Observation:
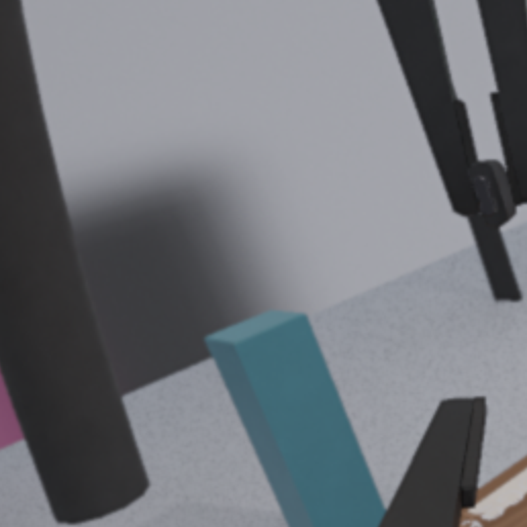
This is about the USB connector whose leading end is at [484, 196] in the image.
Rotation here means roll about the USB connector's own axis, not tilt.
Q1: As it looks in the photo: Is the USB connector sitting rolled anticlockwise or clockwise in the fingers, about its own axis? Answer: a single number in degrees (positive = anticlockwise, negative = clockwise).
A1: 4

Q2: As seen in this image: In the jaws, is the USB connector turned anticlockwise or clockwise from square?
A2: Anticlockwise
